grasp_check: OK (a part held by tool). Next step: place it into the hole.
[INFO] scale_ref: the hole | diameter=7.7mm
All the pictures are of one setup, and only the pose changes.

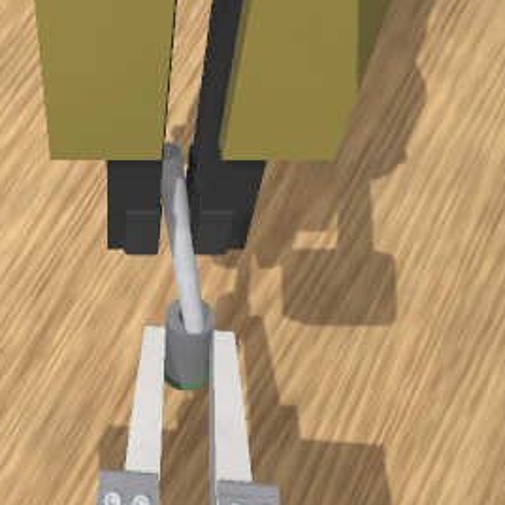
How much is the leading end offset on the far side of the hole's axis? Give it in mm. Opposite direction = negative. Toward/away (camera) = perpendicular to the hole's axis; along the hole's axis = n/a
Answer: -4.2
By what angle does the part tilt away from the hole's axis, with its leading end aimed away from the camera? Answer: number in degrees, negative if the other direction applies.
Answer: 2
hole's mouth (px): (189, 316)
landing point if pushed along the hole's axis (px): (194, 327)

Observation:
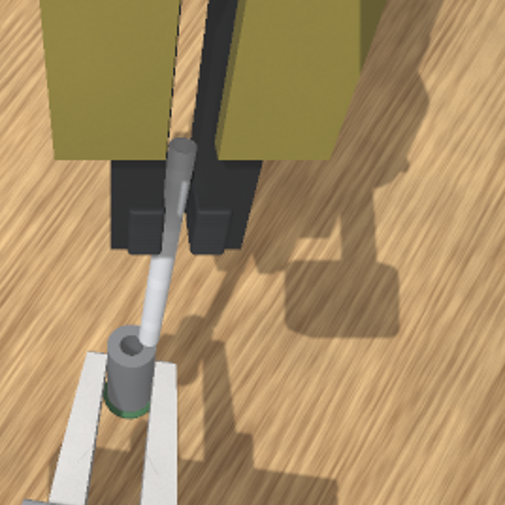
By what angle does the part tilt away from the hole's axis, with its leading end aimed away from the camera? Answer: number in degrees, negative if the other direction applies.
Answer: -4
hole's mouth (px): (131, 345)
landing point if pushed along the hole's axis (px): (148, 345)

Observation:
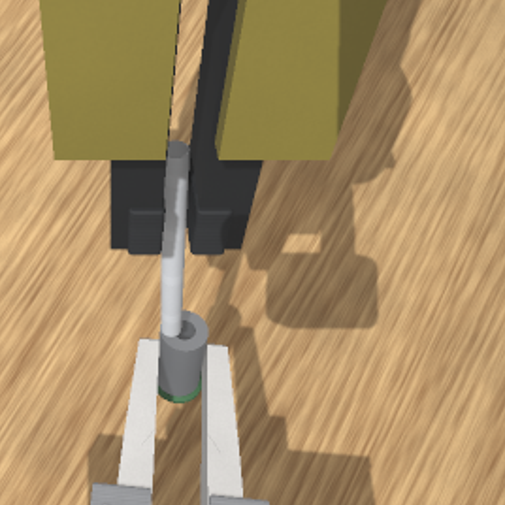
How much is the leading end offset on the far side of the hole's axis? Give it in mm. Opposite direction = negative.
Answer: -3.2
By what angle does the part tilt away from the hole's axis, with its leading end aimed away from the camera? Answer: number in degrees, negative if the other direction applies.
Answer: 1
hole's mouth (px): (184, 329)
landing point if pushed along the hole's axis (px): (170, 336)

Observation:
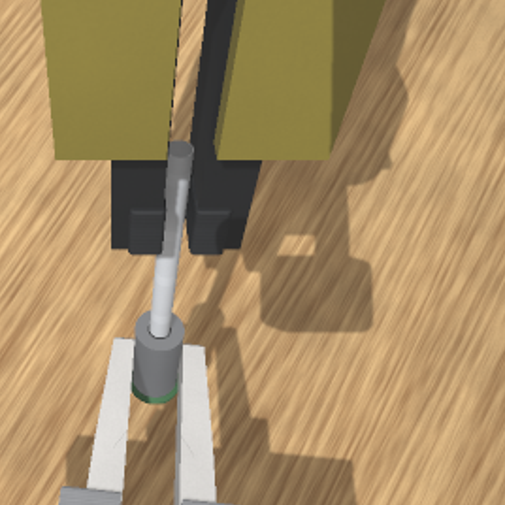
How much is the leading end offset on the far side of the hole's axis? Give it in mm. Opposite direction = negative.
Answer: 0.0
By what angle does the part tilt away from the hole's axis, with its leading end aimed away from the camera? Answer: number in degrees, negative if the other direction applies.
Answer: 0
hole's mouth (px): (159, 329)
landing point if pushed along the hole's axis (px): (159, 329)

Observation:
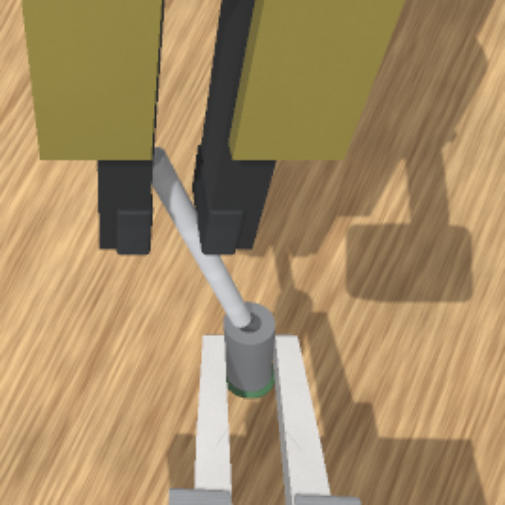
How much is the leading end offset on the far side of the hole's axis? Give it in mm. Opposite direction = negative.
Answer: 0.7
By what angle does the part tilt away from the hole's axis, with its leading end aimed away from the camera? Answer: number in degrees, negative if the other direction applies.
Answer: 3
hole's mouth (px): (248, 322)
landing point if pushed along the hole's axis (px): (241, 320)

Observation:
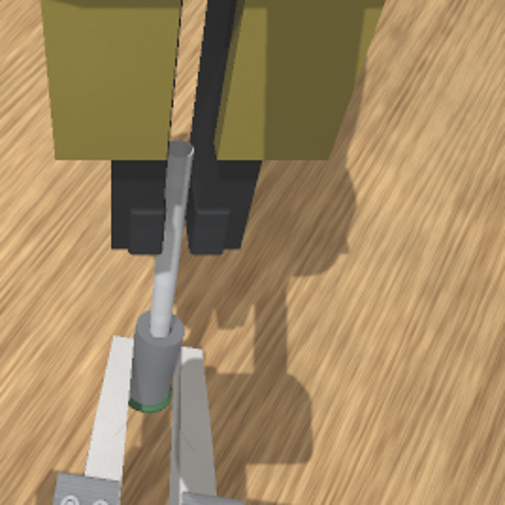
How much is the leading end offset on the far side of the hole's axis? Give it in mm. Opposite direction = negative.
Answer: -1.5
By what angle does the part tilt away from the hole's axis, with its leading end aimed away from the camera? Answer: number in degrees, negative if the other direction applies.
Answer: 10
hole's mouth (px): (160, 327)
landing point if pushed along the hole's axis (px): (159, 330)

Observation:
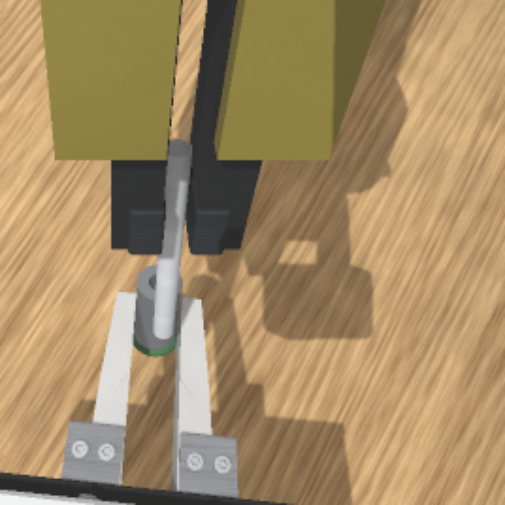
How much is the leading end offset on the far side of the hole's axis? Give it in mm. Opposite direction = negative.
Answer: -19.7
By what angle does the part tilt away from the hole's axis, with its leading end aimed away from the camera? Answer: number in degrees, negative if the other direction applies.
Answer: 0
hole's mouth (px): (159, 282)
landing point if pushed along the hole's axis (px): (163, 330)

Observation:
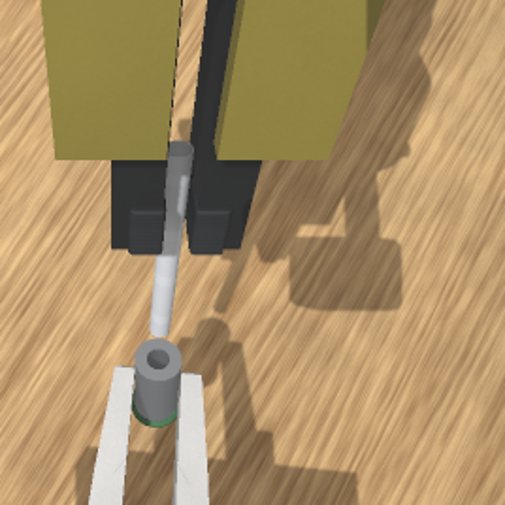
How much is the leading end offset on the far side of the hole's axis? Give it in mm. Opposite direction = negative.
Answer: 3.4
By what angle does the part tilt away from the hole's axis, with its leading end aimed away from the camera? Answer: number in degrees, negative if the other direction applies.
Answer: -1
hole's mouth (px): (158, 359)
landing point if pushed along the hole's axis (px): (158, 350)
